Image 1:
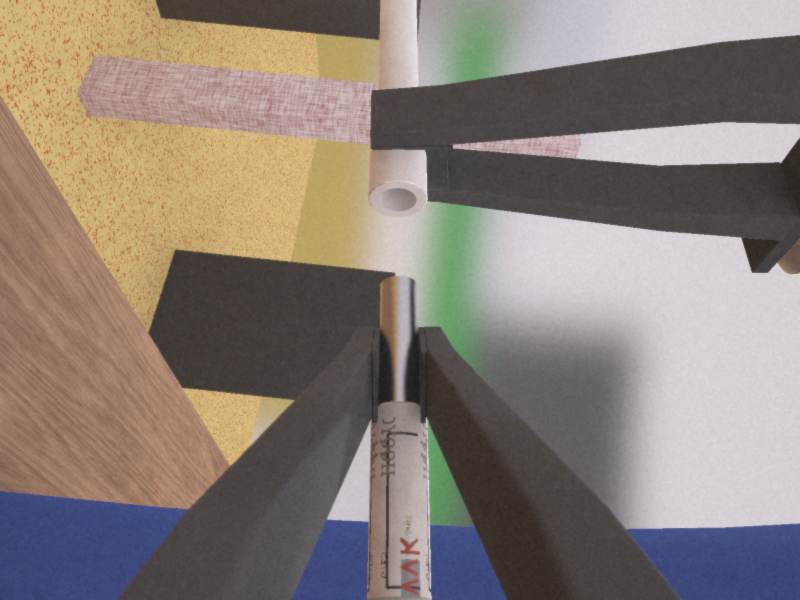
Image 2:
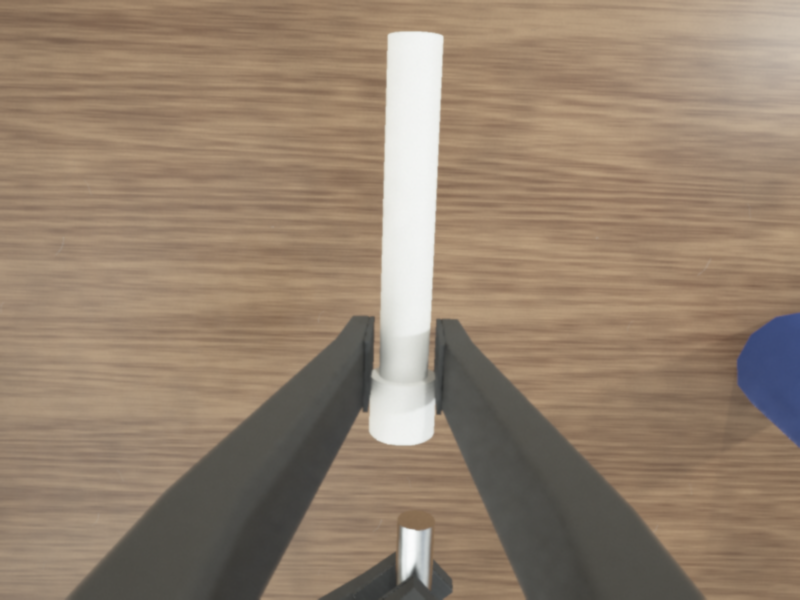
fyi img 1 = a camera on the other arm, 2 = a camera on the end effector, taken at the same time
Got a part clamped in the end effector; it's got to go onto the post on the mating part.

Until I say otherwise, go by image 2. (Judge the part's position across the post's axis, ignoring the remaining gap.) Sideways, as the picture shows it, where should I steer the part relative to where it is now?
Further right
